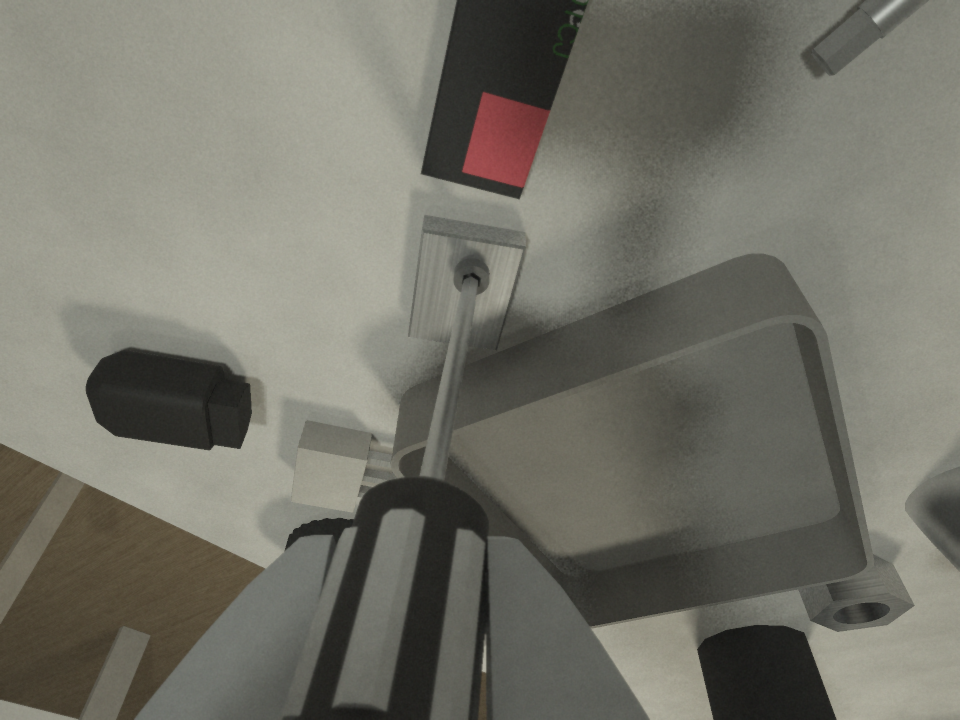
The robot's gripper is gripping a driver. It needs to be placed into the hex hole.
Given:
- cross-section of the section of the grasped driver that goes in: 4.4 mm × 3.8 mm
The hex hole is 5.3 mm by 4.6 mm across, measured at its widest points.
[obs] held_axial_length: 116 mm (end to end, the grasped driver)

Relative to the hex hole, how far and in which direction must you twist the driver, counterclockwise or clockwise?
Twist it 9° clockwise.

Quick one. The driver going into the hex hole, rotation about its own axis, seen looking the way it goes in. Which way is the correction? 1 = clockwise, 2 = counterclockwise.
1

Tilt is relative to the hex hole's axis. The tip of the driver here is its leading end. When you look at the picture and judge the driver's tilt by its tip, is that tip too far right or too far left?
The tip is too far right.

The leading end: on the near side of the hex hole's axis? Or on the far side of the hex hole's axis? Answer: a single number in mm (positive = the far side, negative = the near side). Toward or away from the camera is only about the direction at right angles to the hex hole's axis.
-0.2

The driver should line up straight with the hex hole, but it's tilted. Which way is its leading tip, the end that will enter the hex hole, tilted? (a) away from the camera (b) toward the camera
a
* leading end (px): (471, 283)
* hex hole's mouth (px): (471, 281)
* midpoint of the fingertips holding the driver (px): (411, 544)
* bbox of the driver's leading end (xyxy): [463, 276, 478, 290]
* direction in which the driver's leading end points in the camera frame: [0.10, -0.61, 0.78]
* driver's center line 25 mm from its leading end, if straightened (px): (467, 345)
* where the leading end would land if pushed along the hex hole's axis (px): (471, 280)
